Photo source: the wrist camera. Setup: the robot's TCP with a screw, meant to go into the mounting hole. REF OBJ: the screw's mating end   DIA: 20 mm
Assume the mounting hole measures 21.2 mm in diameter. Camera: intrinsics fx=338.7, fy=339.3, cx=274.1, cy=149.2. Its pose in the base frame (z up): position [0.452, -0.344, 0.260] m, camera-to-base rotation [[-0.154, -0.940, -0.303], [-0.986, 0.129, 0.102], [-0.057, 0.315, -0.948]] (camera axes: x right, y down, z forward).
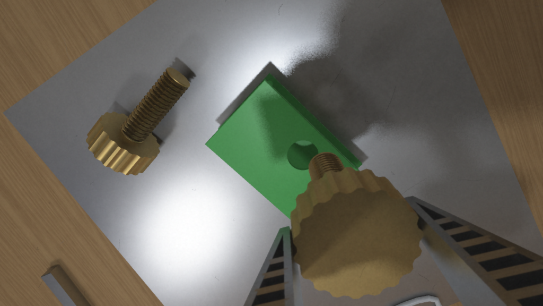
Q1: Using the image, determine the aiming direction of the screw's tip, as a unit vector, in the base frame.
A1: [0.03, 0.07, -1.00]
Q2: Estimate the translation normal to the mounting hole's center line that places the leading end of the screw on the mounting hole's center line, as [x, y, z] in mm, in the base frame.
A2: [-2.0, 12.6, 0.0]
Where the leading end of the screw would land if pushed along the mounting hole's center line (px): (321, 150)
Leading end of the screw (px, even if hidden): (325, 167)
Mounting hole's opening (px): (302, 155)
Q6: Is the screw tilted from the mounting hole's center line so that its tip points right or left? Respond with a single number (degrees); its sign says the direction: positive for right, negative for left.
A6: -4
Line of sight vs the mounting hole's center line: 19°
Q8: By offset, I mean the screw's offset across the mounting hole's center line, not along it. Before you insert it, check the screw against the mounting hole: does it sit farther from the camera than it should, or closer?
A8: Closer
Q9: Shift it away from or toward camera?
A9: Away
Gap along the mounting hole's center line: 31 mm
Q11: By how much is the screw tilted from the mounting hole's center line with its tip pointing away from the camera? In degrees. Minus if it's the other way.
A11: -2
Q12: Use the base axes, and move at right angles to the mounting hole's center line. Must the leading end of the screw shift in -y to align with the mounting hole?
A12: No
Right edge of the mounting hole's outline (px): (318, 153)
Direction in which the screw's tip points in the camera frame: [-0.02, -0.33, 0.94]
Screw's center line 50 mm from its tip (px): (343, 210)
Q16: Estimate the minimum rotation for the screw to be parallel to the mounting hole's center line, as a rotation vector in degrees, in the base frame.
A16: [-4, 2, 0]
